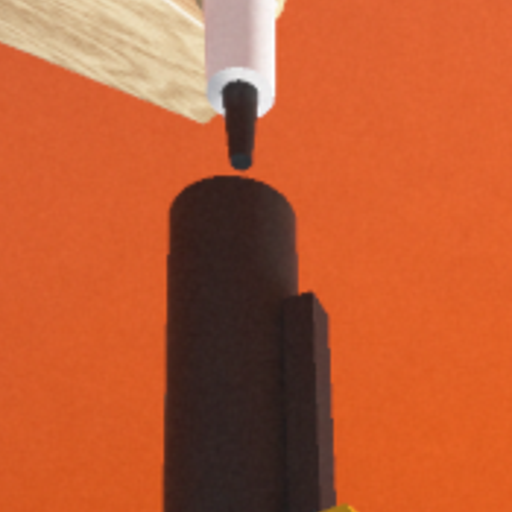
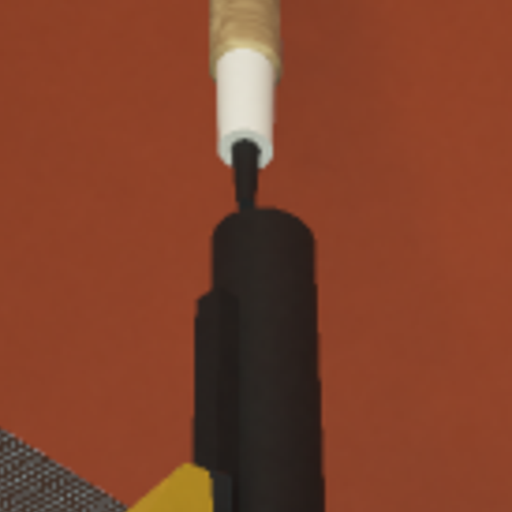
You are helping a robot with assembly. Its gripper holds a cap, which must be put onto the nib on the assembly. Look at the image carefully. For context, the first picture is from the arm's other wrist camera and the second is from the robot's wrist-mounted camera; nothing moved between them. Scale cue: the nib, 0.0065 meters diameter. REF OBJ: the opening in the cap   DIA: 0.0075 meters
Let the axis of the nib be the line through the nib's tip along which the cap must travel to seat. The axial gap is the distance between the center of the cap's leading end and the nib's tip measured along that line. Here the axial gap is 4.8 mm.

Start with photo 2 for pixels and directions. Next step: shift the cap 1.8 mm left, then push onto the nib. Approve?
Yes. It's already straight, so go ahead.
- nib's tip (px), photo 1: [240, 162]
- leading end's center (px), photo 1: [233, 218]
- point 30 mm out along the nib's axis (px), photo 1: [243, 459]
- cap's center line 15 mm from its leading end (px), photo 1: [233, 363]
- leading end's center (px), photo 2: [263, 241]
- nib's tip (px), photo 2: [246, 205]
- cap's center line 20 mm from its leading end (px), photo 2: [266, 400]
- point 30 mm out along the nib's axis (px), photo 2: [247, 446]
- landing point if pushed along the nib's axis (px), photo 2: [263, 206]
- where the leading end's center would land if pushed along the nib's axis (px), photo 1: [232, 176]

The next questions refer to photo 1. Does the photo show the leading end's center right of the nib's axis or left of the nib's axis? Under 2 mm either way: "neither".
neither

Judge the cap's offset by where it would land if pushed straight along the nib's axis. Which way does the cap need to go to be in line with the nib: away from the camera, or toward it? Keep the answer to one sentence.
It needs to go toward the camera.

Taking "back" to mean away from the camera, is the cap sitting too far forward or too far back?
too far back
